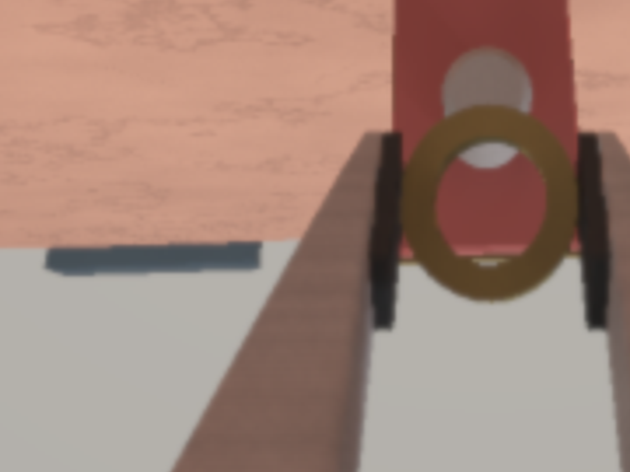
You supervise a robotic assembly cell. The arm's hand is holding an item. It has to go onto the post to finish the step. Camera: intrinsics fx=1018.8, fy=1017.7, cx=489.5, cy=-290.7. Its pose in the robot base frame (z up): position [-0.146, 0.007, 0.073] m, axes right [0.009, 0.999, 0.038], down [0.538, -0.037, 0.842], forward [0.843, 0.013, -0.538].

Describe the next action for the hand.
Swing the item's rear end 6° right, pivoting on its leading end. Move the item 17.8 mm up in the image. Then guide it straight on.

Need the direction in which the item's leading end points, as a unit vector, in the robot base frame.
[1.00, 0.08, 0.00]

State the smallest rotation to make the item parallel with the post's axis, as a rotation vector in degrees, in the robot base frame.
[0, 0, -6]

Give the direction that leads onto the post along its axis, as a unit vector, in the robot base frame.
[1.00, -0.02, 0.00]

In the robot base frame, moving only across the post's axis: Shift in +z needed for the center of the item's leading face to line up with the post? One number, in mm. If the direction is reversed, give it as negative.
-17.8

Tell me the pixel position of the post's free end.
[487, 90]

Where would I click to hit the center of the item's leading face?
[491, 203]

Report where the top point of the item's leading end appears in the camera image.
[491, 112]

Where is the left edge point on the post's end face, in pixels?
[451, 90]

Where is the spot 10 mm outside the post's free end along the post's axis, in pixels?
[487, 75]

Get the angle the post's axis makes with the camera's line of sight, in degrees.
12°

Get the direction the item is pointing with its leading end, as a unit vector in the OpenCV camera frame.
[0.09, 0.54, 0.84]

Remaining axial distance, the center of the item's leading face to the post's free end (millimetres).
Can't tell exactly when looking along the axis: probably 10 to 28 mm. A look from the side would help.

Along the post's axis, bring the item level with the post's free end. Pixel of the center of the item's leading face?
[490, 221]
